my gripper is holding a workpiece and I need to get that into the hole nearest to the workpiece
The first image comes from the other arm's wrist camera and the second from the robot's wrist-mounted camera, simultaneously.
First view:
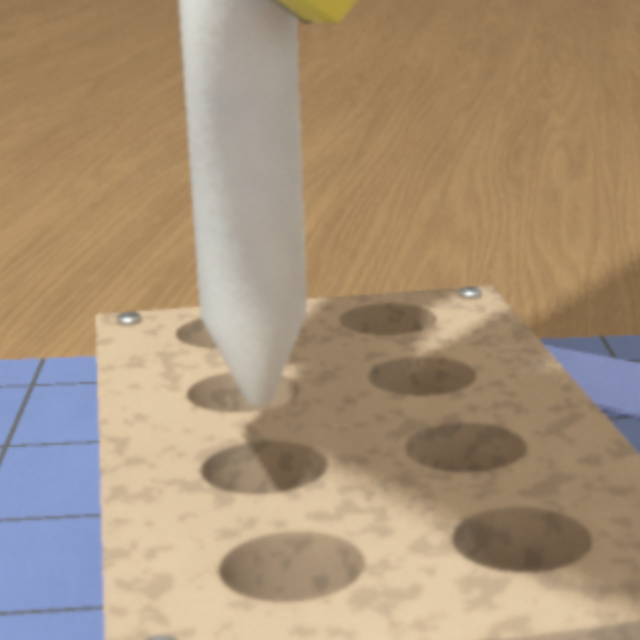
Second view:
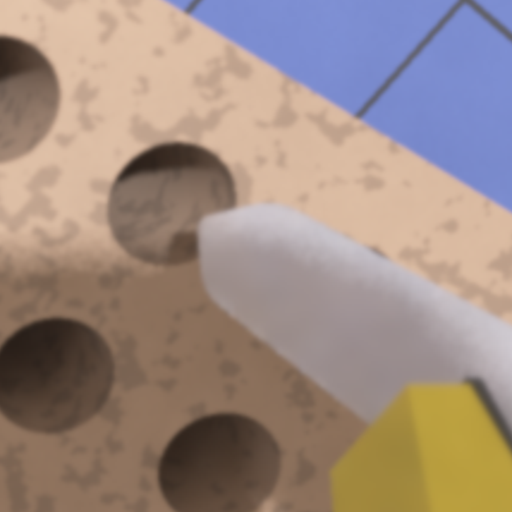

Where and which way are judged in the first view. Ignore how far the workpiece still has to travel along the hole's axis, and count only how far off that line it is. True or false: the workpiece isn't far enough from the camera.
False
